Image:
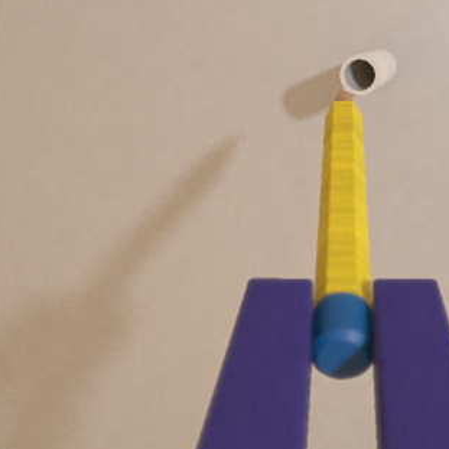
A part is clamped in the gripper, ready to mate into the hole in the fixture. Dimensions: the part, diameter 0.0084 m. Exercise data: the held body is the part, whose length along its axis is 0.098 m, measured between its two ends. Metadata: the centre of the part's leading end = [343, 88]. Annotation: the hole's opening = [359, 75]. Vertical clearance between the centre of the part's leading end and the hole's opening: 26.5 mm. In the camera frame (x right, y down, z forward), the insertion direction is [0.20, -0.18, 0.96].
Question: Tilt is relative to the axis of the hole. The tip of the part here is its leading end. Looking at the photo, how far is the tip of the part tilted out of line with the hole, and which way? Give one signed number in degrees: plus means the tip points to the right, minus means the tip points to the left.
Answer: -11°
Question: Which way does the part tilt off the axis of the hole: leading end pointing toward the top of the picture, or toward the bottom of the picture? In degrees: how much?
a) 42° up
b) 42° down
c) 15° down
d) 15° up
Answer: d
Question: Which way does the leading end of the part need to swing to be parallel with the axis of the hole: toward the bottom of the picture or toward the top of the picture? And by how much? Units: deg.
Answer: Down, 15°
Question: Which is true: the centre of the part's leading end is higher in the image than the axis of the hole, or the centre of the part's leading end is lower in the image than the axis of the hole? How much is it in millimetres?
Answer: Lower, 1.2 mm
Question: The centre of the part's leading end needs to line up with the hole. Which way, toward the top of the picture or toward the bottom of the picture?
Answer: Up
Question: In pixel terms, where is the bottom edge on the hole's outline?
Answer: [359, 90]
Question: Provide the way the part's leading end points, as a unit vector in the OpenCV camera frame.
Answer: [0.00, -0.43, 0.90]
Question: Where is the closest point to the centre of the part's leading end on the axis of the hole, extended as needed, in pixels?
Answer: [340, 83]
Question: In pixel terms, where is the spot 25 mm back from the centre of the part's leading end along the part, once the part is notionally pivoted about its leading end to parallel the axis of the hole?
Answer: [320, 99]
